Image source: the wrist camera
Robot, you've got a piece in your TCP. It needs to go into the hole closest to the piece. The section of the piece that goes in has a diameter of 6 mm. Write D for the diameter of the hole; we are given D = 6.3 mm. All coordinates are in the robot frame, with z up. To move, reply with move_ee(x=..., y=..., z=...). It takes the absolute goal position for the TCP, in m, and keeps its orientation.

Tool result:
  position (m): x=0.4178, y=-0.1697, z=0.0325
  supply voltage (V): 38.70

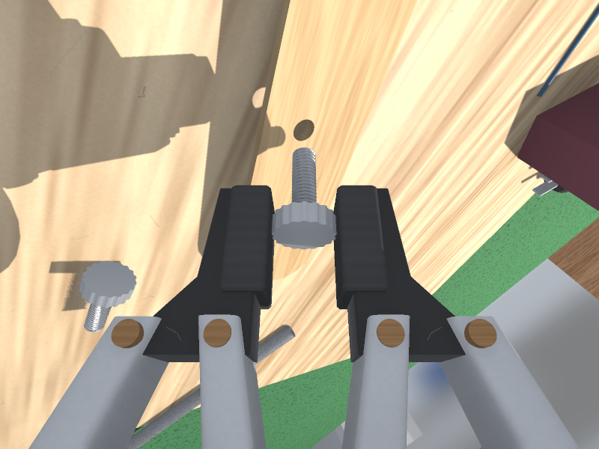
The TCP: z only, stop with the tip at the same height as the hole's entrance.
move_ee(x=0.4178, y=-0.1697, z=0.0258)
